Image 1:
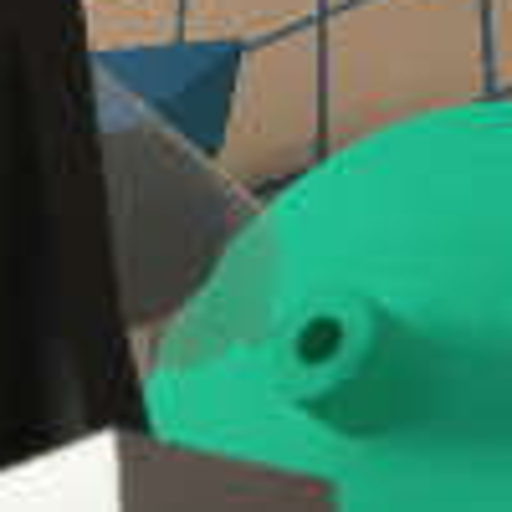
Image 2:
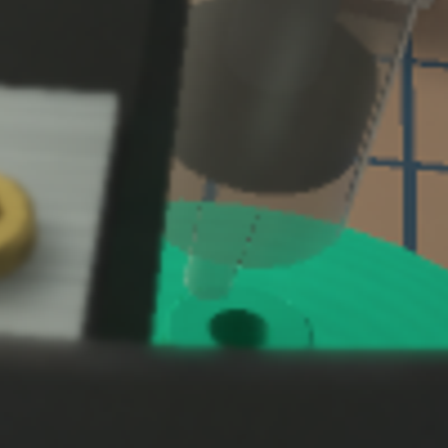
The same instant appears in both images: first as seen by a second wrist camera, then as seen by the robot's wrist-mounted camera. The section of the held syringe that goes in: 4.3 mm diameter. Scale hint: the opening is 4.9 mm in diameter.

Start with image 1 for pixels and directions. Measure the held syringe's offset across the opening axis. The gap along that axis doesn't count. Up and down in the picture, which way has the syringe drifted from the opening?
Down
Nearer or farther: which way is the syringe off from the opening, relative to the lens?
Farther
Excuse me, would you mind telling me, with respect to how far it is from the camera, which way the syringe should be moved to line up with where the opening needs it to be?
Nearer the camera
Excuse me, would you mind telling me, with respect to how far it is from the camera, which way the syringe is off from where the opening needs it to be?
Too far from the camera
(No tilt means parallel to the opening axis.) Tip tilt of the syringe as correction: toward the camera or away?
As correction, the tip should be tilted 6.4° toward the camera.
